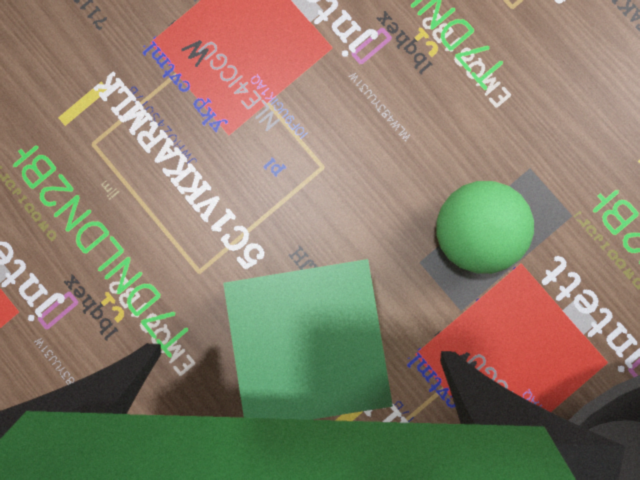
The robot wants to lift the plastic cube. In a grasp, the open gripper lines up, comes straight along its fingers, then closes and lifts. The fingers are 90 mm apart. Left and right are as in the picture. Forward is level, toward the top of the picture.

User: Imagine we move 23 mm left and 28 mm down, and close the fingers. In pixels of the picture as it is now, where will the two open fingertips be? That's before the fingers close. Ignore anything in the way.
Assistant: (126, 335) and (364, 341)

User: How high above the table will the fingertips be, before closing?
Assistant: 32 mm

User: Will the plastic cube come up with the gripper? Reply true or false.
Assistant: false

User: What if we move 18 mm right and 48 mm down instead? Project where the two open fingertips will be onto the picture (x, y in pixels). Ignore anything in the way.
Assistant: (241, 330) and (459, 335)

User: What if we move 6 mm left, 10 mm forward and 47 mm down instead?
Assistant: (184, 305) and (401, 310)

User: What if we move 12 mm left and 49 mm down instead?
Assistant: (169, 329) and (385, 335)

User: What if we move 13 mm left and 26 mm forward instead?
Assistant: (122, 268) and (398, 275)
